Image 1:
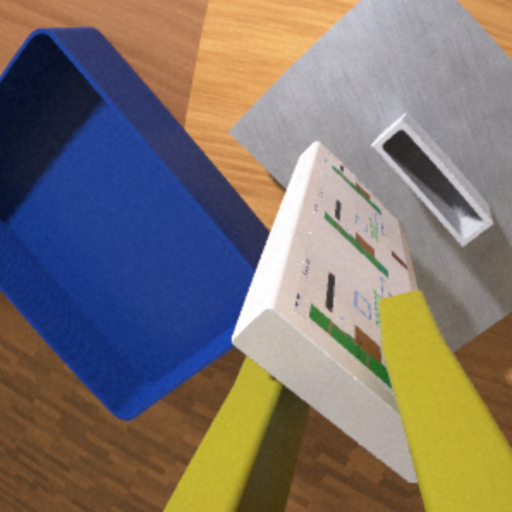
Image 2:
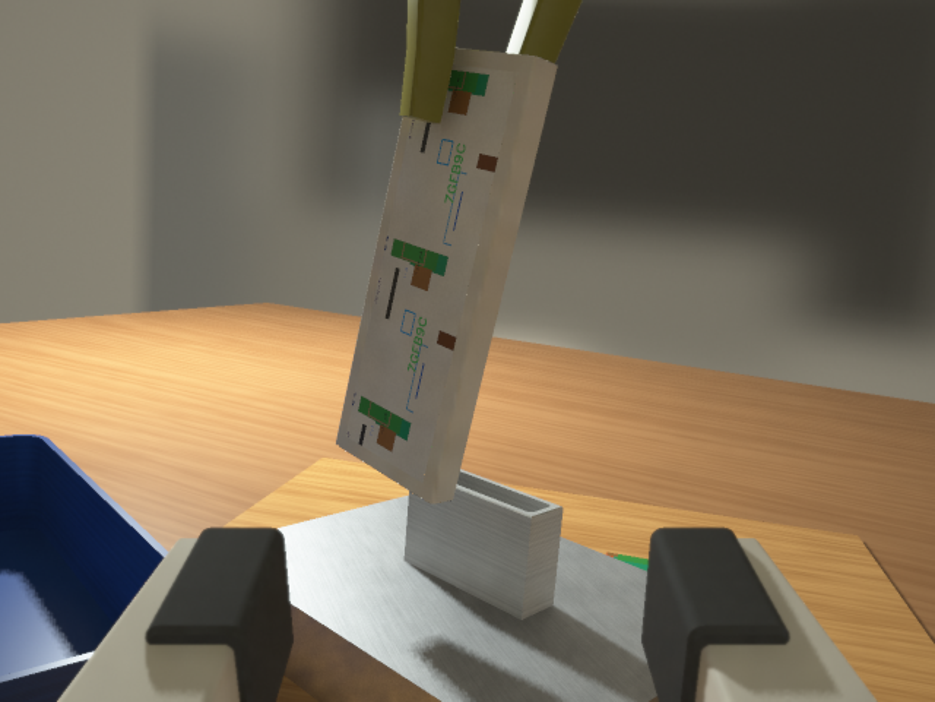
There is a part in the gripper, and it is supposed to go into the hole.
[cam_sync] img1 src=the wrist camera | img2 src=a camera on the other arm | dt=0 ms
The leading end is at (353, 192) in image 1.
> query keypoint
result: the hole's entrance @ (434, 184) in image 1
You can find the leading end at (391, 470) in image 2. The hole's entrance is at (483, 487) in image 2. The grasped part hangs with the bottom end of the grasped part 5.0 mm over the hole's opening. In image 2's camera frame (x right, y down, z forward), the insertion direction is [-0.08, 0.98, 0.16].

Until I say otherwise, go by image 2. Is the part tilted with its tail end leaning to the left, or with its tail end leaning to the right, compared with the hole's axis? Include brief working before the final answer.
Leading end at (391, 470)
50 mm back along its center line: (423, 328)
If it were straight, that would be at (401, 323)
The difference has a component of 22.1 px to the right
At about 3.08 px/mm, that's 22.1 / 3.08 = 7.2 mm
Its tail end leans asin(7.2 / 50) = 8° that way, so its leading end points to the left
So: Right

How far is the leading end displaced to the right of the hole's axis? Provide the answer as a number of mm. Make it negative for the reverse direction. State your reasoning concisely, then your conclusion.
Leading end at (391, 470), hole at (483, 487)
Gap along the axis ≈ 5.0 mm
Pushed straight in, it lands at (390, 484)
Its miss has a component of 92.8 px to the left
Scale that way ≈ 2.93 px/mm
Offset = 92.8 / 2.93 = 31.7 mm
So: -31.7

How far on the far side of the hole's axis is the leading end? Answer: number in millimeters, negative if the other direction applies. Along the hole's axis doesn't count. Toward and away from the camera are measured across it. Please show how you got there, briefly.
Image 2: leading end at (391, 470), hole at (483, 487)
Image 1: leading end at (353, 192), hole at (434, 184)
Let g be the gap along the axis, d the offset away from image 2's camera, and s the offset to the right in image 2
s ≈ -31.6 mm
In image 2 it looks 2.6 mm out along the axis: 0.95 g + 0.31 d + 0.02 s = 2.6
In image 1 it looks 5.4 mm out along the axis: 0.21 g - 0.98 d + 0.02 s = 5.4
Solving: g = 5.1 mm, d = -5.1 mm
So: -5.1

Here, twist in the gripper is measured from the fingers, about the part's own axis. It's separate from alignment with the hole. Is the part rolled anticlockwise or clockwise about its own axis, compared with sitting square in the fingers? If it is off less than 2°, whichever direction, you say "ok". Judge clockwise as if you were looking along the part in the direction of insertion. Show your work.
Across its leading end, its midline runs from (345, 442) to (443, 502)
Square in the fingers, that would run from (375, 442) to (410, 504)
So it's rolled about 28° anticlockwise
So: Anticlockwise

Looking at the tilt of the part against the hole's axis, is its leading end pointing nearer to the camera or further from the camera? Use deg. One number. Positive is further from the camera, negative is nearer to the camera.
+3

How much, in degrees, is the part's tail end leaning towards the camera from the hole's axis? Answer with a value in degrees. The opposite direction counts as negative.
+3
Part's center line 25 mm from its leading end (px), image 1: (353, 212)
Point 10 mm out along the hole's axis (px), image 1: (433, 189)
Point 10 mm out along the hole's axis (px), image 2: (486, 459)
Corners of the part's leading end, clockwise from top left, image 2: (333, 443), (357, 440), (455, 500), (431, 505)
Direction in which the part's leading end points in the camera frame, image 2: [-0.22, 0.95, 0.21]
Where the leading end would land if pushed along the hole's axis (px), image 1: (355, 189)

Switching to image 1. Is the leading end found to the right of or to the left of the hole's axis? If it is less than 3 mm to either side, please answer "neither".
Left

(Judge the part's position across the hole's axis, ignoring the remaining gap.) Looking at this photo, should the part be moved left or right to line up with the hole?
It should be moved right.
